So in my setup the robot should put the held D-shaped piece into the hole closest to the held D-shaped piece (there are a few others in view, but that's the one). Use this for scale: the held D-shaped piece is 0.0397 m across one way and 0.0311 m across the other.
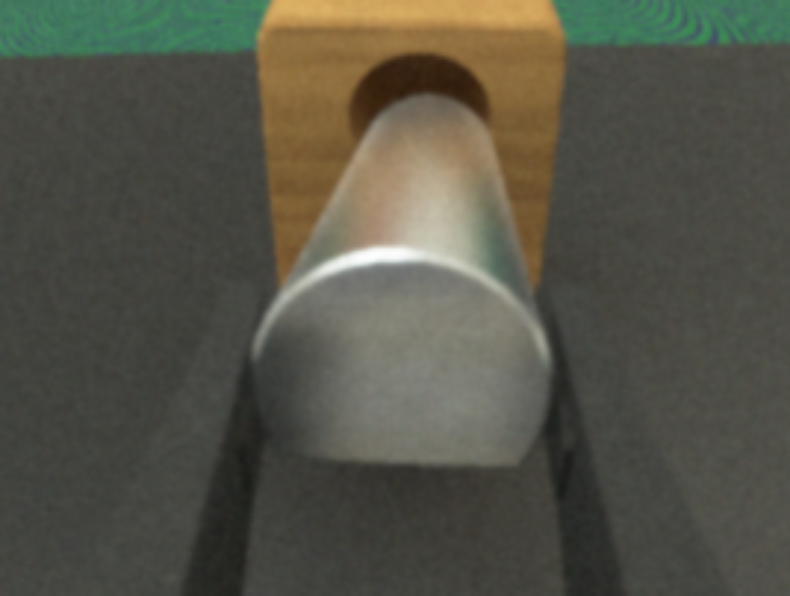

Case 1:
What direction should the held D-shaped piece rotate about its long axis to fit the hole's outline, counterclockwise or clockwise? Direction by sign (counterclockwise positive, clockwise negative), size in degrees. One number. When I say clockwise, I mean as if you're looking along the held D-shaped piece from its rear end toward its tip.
0
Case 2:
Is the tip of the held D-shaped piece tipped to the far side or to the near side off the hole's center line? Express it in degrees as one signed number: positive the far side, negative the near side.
+21
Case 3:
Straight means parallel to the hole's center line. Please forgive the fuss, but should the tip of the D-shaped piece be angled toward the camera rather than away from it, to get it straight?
Yes
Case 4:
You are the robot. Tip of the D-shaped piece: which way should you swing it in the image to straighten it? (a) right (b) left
b
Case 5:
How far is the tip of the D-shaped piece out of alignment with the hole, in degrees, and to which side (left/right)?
2 degrees, right
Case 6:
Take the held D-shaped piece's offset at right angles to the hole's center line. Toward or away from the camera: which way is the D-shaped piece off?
Away from the camera
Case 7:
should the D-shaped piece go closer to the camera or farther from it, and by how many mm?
closer to the camera, 4.8 mm
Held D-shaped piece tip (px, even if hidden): [428, 160]
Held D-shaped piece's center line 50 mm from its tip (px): [422, 203]
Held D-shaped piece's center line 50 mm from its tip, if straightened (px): [430, 268]
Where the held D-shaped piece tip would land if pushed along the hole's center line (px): [427, 130]
